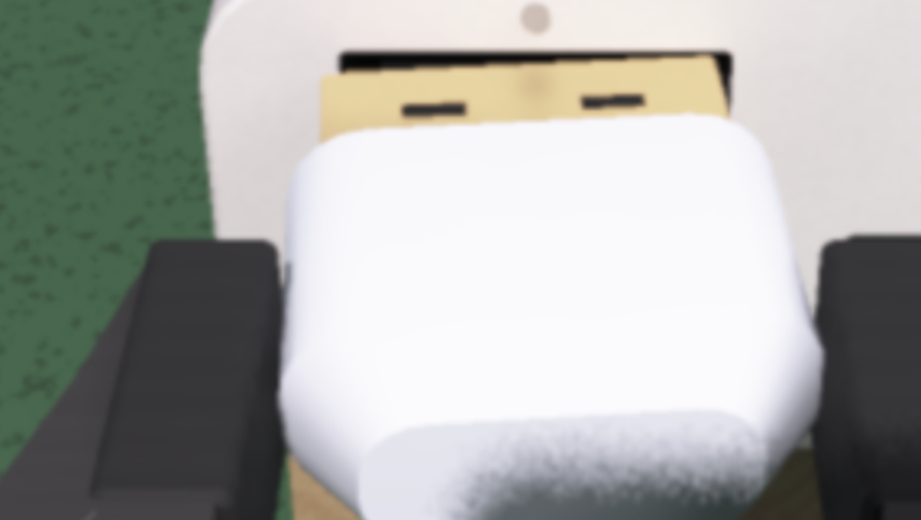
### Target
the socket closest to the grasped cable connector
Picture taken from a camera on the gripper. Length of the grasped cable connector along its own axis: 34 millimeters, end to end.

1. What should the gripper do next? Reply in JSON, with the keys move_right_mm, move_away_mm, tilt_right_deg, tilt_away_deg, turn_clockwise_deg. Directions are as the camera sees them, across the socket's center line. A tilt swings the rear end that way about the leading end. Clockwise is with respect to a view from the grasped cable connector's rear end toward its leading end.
{"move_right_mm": 1.1, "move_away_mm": -0.1, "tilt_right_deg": -5, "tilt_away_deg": 0, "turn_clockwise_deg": 0}
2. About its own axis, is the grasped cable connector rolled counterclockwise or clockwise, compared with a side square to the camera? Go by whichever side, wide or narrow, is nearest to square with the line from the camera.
Clockwise
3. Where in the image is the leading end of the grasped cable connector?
(518, 105)
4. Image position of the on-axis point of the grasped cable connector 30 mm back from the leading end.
(557, 422)
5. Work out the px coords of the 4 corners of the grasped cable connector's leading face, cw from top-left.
(319, 72), (714, 54), (710, 137), (325, 156)
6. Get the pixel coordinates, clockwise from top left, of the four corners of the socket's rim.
(337, 50), (734, 50), (729, 137), (342, 137)
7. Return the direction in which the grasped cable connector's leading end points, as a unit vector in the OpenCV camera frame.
[-0.08, -0.52, 0.85]
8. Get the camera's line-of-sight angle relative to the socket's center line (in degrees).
35°
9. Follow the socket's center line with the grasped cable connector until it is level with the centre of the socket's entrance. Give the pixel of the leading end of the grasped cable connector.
(519, 95)
